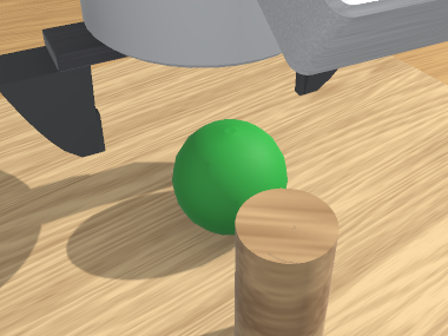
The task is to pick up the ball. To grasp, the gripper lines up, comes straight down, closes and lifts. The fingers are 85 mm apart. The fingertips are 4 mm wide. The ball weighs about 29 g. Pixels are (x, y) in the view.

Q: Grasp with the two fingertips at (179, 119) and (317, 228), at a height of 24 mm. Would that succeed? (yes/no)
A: yes
